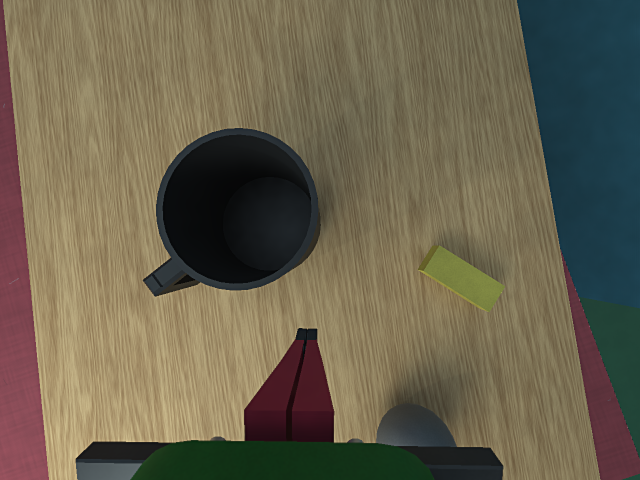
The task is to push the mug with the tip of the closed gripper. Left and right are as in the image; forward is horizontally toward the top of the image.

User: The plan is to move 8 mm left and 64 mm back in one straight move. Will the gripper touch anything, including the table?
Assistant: No
